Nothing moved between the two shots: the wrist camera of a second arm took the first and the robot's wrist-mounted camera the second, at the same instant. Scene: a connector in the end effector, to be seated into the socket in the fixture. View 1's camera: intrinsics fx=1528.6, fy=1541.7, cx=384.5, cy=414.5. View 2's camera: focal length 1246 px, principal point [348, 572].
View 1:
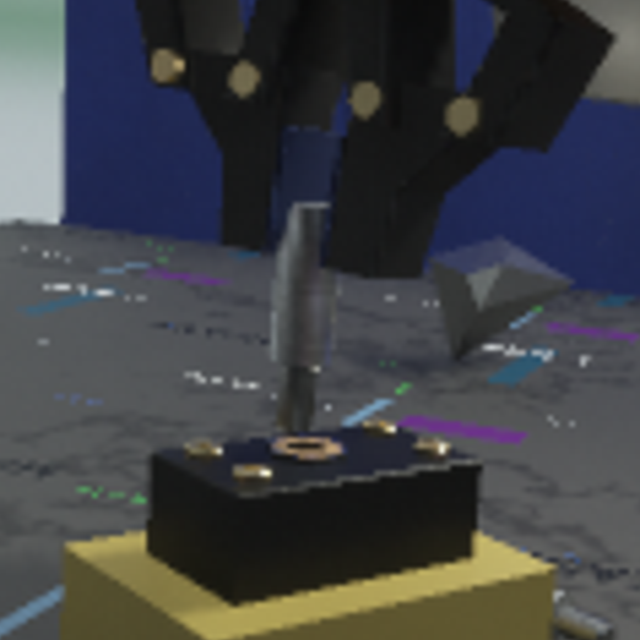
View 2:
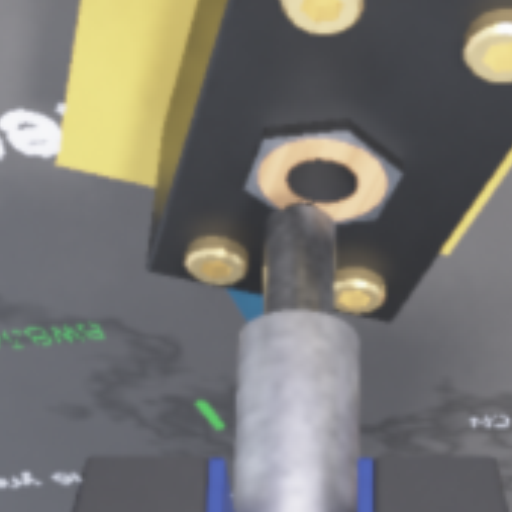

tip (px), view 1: [293, 432]
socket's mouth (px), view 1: [307, 446]
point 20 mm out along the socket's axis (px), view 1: [315, 311]
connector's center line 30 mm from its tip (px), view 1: [312, 227]
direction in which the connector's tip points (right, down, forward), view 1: [-0.11, 0.96, 0.28]
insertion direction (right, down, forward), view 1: [-0.07, 0.97, 0.24]
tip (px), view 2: [300, 216]
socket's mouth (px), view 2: [322, 181]
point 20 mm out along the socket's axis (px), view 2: [307, 413]
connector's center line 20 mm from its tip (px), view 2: [297, 450]
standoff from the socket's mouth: 2.2 mm
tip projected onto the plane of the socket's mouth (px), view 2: [302, 193]
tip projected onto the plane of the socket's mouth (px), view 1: [292, 446]
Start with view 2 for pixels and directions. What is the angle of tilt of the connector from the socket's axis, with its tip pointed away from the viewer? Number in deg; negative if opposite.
0
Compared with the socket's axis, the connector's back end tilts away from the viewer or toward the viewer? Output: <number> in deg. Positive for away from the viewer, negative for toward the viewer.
0
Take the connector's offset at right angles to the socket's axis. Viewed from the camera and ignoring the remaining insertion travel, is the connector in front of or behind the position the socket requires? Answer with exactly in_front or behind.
behind
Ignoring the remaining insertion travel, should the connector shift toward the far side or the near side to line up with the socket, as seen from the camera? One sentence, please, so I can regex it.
It should shift toward the near side.
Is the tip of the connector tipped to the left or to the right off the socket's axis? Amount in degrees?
left, 3°
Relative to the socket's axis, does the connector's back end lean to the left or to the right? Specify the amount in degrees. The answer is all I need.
right, 3°
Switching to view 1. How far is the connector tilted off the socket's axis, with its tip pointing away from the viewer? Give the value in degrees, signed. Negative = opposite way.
2
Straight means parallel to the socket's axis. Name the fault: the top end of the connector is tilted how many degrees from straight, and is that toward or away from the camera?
2 degrees toward the camera
